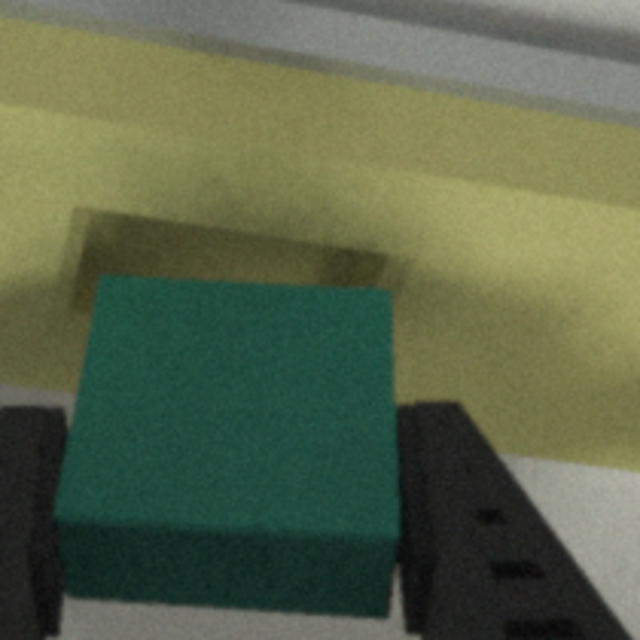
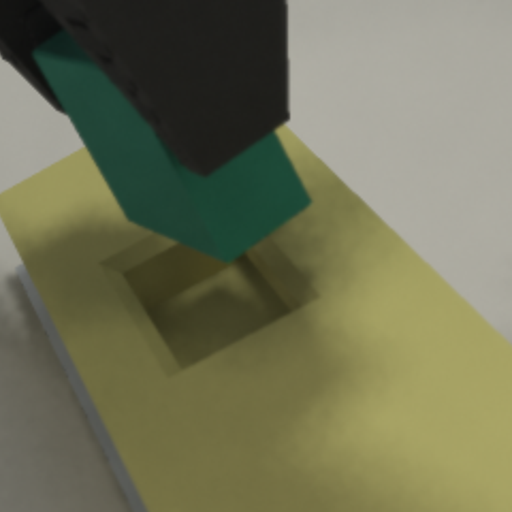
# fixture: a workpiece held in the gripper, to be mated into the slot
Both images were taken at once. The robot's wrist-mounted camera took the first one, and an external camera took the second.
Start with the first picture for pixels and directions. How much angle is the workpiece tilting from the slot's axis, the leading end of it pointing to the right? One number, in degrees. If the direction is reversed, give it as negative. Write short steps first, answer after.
Leading end at (245, 321)
20 mm back along its center line: (230, 507)
If it were straight, that would be at (249, 505)
The difference has a component of 18.7 px to the left
At about 11.8 px/mm, that's 18.7 / 11.8 = 1.6 mm
Its tail end leans asin(1.6 / 20) = 5° that way, so its leading end points to the right
=> 5
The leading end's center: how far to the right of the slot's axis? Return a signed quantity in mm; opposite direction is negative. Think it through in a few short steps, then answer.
Leading end at (245, 321), slot at (225, 298)
Gap along the axis ≈ 7.1 mm
Pushed straight in, it lands at (243, 266)
Its miss has a component of 18.6 px to the right
Scale that way ≈ 9.81 px/mm
Offset = 18.6 / 9.81 = 1.9 mm
=> 1.9
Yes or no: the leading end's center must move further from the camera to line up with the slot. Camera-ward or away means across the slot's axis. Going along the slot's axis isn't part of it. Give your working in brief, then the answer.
The first picture: leading end at (245, 321), slot at (225, 298)
The second picture: leading end at (216, 214), slot at (201, 278)
Let g be the gap along the axis, d the offset away from the first picture's camera, and s the offset to the right in the first picture
s ≈ 1.9 mm
In the first picture it looks 2.2 mm out along the axis: 0.74 g + 0.67 d - 0.01 s = 2.2
In the second picture it looks 5.0 mm across the axis (right is positive): -0.95 d + 0.3 s = 5.0
Solving: g = 7.2 mm, d = -4.7 mm
=> Yes
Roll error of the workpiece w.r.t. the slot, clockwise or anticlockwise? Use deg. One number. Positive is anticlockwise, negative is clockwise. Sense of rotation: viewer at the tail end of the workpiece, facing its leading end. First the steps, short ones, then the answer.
Across its leading end, its midline runs from (104, 314) to (387, 329)
Matched to the slot, that would run from (106, 292) to (381, 350)
So it's rolled about 13° anticlockwise
=> 13
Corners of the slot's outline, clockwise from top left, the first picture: (90, 222), (390, 269), (349, 367), (66, 326)
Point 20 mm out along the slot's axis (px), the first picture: (226, 466)
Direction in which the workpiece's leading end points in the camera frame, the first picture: [0.07, -0.60, 0.80]
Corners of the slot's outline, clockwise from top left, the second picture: (115, 261), (221, 203), (299, 298), (178, 362)
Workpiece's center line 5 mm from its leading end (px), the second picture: (197, 180)
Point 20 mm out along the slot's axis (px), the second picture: (133, 144)
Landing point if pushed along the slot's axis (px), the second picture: (239, 261)
